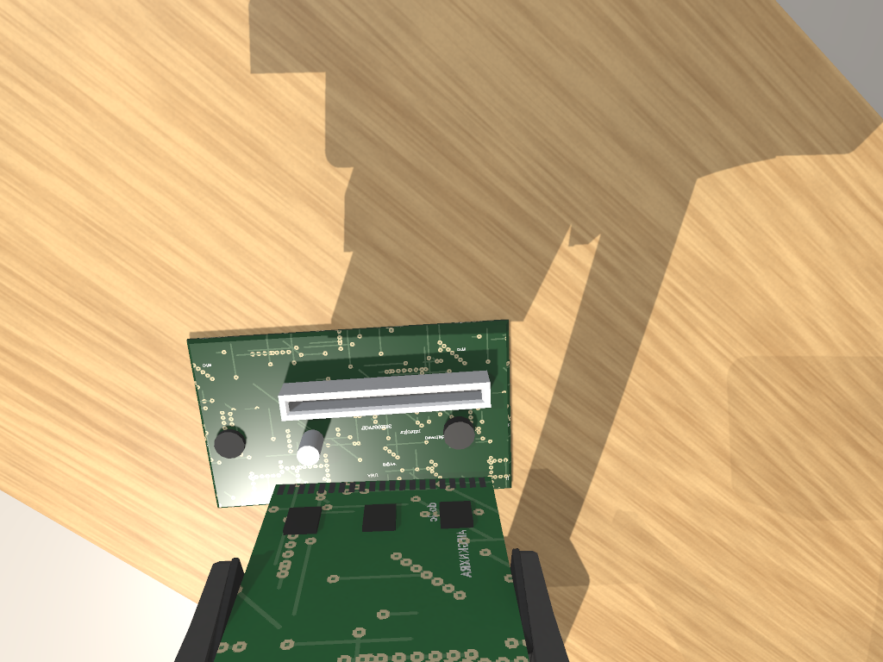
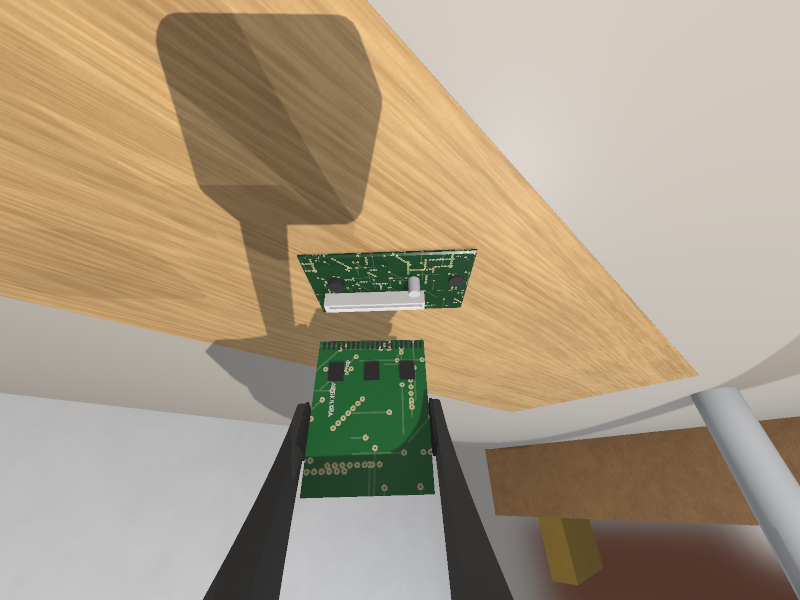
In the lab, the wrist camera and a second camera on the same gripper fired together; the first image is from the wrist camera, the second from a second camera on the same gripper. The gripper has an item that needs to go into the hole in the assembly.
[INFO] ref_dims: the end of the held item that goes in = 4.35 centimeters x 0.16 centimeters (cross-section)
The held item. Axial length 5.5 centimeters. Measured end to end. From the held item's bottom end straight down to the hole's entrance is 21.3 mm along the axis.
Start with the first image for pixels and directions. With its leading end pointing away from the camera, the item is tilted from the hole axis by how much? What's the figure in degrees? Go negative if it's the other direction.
0
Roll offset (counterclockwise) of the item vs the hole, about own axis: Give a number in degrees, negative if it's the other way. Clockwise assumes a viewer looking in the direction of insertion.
-2
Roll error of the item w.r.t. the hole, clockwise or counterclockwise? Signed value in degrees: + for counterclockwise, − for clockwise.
-2
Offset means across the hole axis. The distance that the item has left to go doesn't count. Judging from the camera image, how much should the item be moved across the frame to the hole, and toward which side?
1.1 mm toward the left
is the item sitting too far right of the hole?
yes
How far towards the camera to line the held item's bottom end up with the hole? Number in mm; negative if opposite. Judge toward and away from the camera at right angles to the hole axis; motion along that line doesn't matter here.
8.1
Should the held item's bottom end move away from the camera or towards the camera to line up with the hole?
towards
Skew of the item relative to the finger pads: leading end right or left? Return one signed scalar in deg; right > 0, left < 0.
-1
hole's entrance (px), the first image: [385, 401]
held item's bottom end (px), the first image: [384, 483]
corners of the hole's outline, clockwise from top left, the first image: [287, 403], [481, 390], [482, 400], [289, 412]
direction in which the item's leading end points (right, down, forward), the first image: [-0.05, -0.32, 0.94]
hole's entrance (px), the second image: [374, 307]
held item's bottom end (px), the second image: [372, 341]
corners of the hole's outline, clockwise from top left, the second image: [328, 307], [420, 304], [420, 307], [329, 310]
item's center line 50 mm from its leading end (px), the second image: [368, 479]
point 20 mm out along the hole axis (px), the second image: [373, 346]
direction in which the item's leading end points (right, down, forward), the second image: [-0.02, -0.84, 0.53]
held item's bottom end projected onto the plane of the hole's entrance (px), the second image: [373, 298]
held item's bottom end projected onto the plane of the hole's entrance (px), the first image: [387, 433]
